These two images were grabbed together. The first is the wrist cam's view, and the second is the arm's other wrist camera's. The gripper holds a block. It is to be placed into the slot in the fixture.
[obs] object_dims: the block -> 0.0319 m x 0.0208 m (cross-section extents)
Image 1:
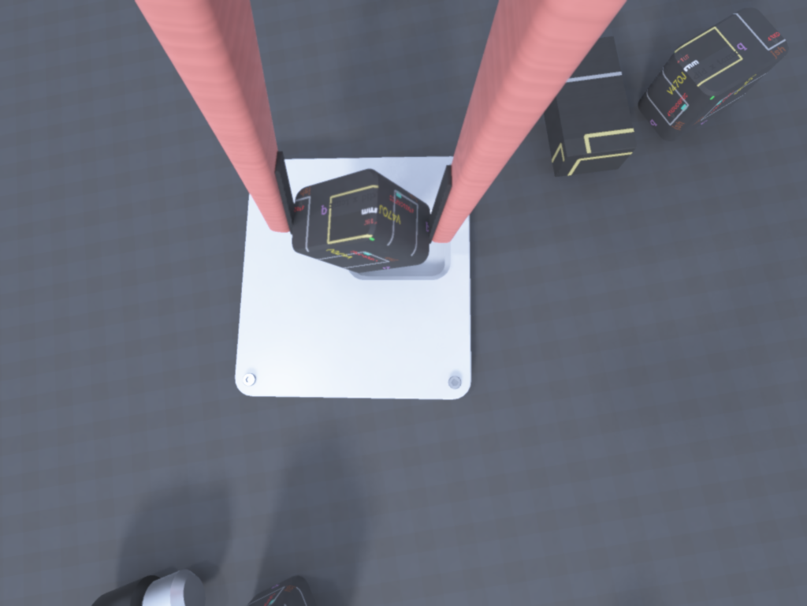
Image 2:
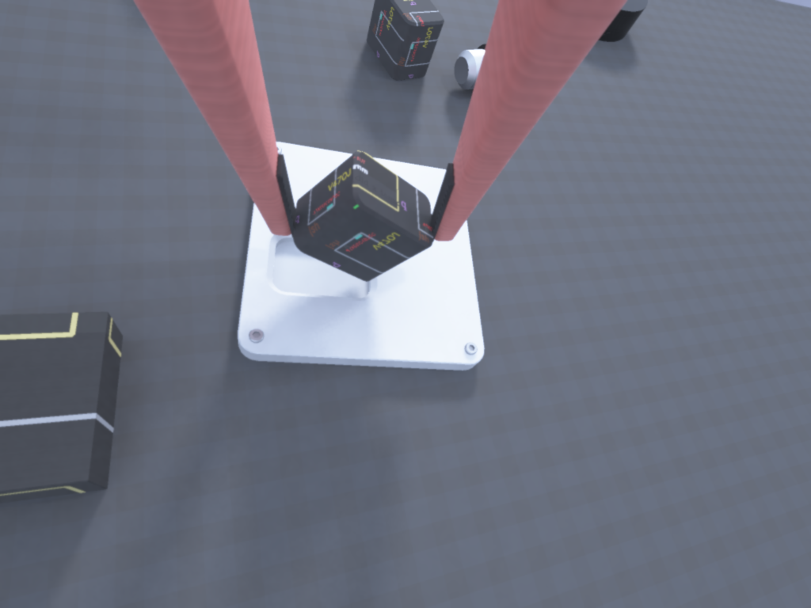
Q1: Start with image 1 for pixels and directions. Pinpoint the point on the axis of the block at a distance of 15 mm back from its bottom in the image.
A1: [361, 226]
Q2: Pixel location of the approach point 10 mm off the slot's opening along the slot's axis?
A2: [396, 235]
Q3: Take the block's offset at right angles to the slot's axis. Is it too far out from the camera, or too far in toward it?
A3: Too far in toward the camera, 1 mm.
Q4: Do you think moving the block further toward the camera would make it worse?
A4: Yes
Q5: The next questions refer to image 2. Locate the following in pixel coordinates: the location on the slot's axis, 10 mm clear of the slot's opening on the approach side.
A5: [327, 248]
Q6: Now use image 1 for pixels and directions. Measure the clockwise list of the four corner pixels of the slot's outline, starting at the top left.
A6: [353, 215], [445, 214], [445, 274], [351, 274]
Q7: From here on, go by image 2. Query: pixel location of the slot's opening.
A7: [324, 264]
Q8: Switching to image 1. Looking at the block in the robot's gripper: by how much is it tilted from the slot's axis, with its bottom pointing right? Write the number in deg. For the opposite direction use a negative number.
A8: 29
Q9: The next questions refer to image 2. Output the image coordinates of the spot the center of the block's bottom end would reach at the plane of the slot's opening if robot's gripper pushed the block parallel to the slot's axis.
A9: [329, 260]
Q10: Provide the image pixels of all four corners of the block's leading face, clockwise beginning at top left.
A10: [297, 198], [368, 237], [368, 282], [293, 247]
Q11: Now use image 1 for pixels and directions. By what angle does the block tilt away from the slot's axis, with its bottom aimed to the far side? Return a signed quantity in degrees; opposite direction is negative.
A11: -9
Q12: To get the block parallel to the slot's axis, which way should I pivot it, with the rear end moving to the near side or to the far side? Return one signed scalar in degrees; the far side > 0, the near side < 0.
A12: -9
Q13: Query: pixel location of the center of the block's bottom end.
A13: [390, 239]
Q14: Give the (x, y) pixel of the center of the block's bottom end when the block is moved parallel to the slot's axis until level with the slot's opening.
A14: [393, 249]
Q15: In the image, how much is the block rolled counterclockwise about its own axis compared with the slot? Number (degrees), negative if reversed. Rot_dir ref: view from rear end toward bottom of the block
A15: -1
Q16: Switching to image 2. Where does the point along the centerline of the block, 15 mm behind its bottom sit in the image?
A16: [365, 221]
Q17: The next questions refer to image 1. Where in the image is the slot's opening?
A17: [398, 244]
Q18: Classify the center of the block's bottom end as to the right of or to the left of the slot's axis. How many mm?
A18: 2 mm left
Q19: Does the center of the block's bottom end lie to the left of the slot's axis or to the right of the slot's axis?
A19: Left
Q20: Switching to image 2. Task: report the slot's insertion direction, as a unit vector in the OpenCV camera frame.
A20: [-0.27, 0.45, 0.85]
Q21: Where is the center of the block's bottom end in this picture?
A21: [334, 242]
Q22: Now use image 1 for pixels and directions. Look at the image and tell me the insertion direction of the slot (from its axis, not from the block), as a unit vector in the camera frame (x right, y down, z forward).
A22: [0.06, 0.18, 0.98]
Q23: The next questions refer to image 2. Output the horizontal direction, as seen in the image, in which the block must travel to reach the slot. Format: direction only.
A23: left
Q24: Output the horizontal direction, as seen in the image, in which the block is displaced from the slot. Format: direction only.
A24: right
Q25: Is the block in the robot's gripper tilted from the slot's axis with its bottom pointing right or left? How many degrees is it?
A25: 30° left
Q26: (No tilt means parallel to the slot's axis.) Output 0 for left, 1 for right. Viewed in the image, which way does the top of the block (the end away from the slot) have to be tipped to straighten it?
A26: 0
